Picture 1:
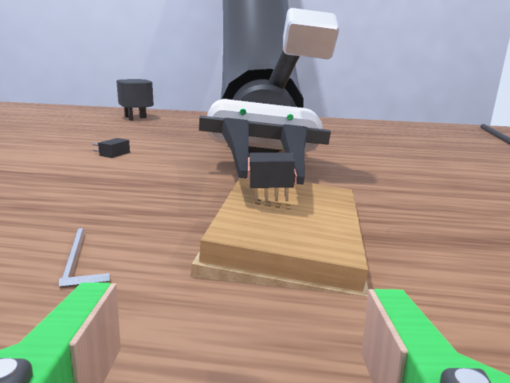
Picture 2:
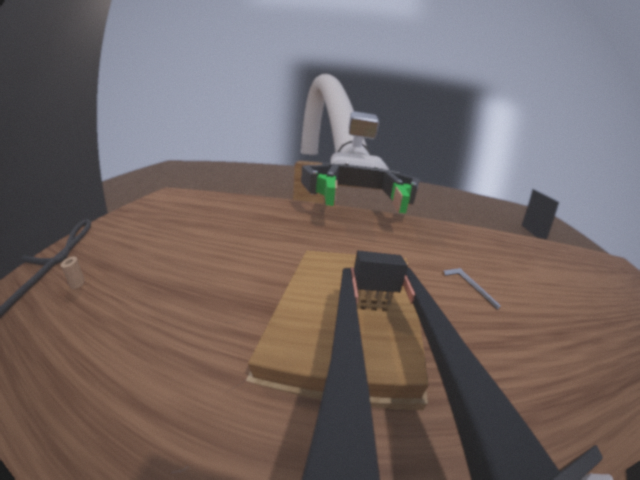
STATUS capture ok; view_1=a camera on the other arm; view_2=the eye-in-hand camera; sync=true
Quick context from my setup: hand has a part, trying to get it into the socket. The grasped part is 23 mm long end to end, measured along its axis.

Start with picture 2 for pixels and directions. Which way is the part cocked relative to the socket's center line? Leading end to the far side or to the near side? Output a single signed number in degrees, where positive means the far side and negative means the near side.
-7
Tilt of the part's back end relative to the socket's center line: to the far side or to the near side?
far side
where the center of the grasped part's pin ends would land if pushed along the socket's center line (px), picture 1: (270, 203)
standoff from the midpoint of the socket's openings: 3 mm
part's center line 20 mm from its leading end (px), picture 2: (381, 262)
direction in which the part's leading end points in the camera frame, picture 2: [-0.13, 0.94, 0.31]
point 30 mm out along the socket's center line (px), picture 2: (374, 249)
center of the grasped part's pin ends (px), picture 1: (271, 198)
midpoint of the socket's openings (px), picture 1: (273, 204)
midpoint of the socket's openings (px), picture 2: (368, 304)
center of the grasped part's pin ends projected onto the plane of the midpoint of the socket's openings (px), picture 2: (371, 305)
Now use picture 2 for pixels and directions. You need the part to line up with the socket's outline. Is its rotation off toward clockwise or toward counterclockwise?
It's off toward counterclockwise.
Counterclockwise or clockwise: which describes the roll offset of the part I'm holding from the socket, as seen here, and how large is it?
Counterclockwise, 10°.
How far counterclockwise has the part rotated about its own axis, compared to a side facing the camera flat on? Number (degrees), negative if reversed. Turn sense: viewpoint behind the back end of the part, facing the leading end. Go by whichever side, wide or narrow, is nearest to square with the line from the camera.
17
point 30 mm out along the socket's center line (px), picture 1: (281, 146)
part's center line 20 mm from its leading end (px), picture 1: (271, 161)
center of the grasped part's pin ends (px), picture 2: (372, 300)
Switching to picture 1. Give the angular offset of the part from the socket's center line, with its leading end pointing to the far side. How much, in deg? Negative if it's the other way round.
6
